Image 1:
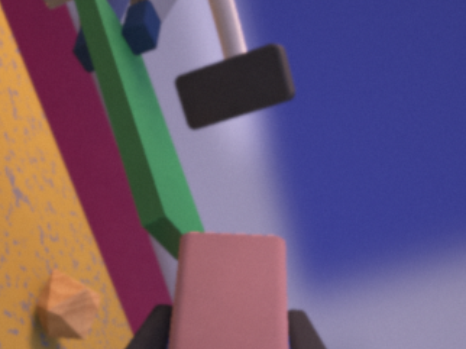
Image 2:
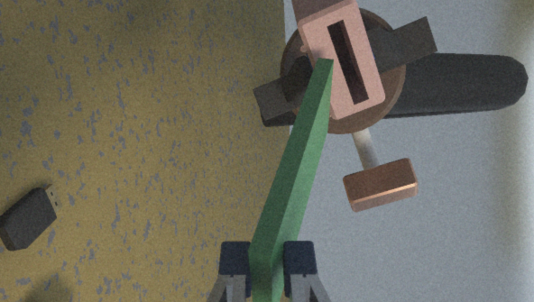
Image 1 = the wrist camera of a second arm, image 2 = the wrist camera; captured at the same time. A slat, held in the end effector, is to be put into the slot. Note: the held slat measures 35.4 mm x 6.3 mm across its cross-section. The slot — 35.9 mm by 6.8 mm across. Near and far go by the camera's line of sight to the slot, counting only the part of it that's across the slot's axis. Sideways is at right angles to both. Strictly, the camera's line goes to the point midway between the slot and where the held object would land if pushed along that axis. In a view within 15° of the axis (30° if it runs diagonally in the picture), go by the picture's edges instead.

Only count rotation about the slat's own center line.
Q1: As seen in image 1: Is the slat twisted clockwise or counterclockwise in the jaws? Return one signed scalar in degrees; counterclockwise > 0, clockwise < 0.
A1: -2
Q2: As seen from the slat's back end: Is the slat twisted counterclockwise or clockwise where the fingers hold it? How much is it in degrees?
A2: 2° counterclockwise
